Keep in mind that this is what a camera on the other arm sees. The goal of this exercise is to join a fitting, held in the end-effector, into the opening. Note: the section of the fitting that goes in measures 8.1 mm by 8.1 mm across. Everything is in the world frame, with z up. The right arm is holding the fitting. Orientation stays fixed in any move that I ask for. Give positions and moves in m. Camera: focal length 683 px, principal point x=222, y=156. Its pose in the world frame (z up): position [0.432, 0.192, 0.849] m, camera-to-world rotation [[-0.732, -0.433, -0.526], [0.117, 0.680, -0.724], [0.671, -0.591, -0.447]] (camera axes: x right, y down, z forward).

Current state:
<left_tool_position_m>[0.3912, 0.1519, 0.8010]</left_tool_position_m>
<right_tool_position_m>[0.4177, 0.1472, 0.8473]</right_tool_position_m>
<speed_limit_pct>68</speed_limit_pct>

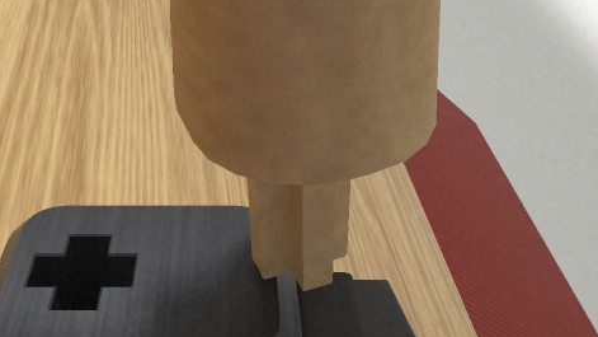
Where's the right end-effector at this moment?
[0.4177, 0.1472, 0.8473]
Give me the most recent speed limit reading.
68%
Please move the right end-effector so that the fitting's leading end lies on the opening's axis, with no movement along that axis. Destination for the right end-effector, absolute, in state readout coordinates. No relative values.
[0.4323, 0.1459, 0.8341]
